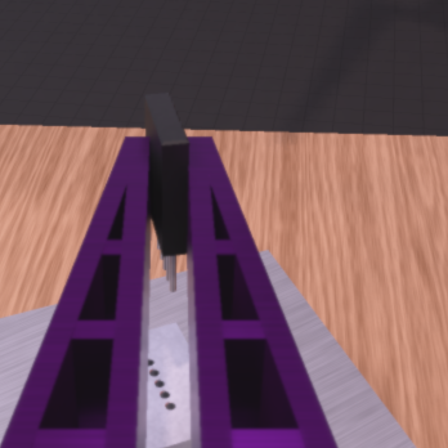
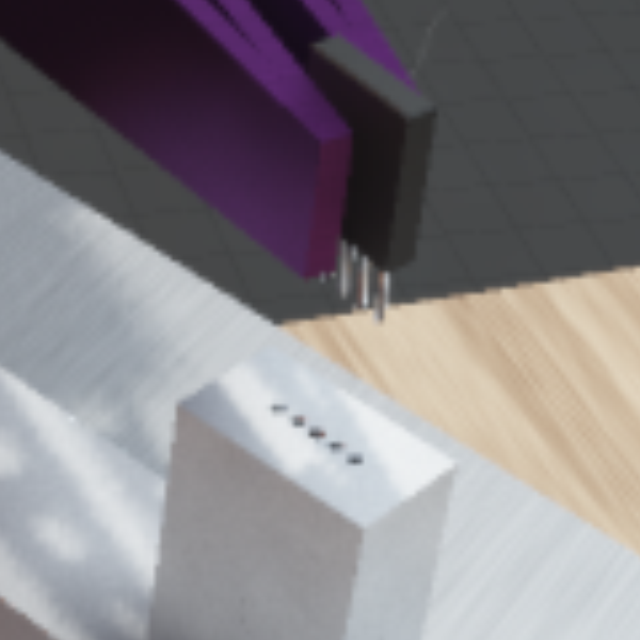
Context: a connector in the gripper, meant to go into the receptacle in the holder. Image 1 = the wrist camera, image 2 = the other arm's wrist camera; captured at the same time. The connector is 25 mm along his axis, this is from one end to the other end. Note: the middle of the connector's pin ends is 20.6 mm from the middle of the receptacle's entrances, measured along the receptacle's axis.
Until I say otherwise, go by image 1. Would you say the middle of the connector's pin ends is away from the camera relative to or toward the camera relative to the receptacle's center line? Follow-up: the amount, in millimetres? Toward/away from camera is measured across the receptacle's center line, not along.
away, 3.1 mm

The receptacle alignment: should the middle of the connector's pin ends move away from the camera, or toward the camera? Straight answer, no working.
toward

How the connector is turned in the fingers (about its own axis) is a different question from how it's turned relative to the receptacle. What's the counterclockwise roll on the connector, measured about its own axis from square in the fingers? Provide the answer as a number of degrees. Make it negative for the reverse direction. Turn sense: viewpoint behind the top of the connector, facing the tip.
10

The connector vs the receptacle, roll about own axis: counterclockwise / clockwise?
clockwise

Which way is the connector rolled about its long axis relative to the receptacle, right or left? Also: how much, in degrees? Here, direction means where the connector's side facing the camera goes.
left, 9°

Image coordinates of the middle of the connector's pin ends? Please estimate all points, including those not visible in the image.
(166, 268)

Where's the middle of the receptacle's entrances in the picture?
(159, 383)

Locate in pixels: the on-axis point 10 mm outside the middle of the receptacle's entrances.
(156, 336)

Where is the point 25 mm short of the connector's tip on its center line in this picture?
(166, 118)

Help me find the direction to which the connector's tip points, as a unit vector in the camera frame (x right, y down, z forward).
[0.00, 0.82, 0.58]

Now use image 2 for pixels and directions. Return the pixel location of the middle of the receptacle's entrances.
(316, 433)

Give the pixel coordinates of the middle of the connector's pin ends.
(343, 292)

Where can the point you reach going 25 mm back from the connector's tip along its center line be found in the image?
(372, 77)

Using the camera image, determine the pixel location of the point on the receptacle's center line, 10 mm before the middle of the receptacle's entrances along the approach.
(329, 355)

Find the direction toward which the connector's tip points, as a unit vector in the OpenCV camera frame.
[-0.09, 0.81, 0.57]

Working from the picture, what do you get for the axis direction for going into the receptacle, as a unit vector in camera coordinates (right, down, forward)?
[-0.11, 0.83, 0.55]

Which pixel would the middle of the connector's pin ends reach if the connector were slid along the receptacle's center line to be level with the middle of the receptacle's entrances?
(316, 457)

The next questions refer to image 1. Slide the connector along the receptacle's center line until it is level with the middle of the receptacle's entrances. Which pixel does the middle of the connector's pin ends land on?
(171, 368)

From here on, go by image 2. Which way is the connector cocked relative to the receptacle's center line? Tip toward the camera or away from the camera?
away

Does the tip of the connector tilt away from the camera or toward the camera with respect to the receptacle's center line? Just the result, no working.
away

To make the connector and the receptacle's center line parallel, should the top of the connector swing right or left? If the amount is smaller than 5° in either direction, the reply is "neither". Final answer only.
neither
